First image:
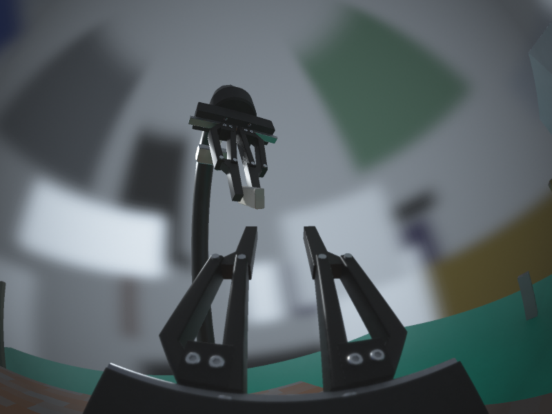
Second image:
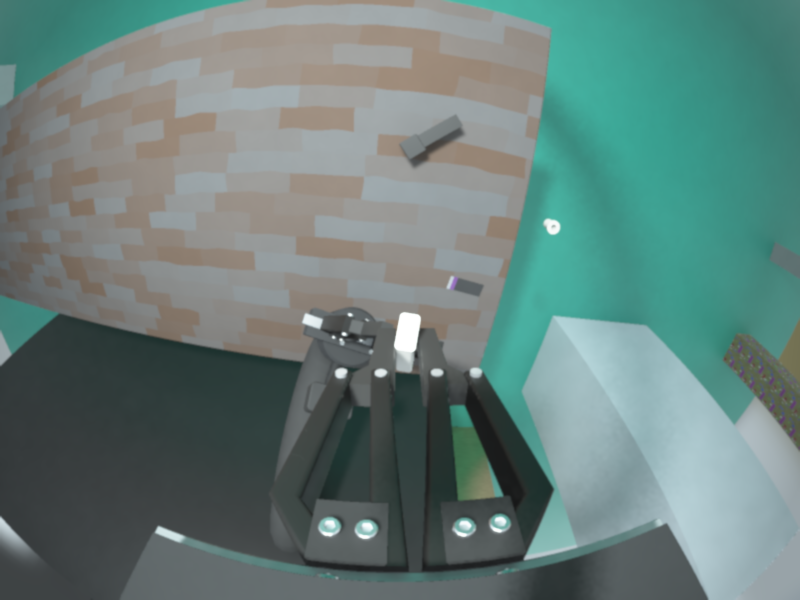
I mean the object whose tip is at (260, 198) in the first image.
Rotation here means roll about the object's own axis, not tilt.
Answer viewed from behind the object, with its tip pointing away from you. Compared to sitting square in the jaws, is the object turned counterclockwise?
No
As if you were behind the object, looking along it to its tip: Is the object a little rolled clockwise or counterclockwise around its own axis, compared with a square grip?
Clockwise
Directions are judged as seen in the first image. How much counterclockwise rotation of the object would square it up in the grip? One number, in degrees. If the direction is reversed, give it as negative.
-10.0
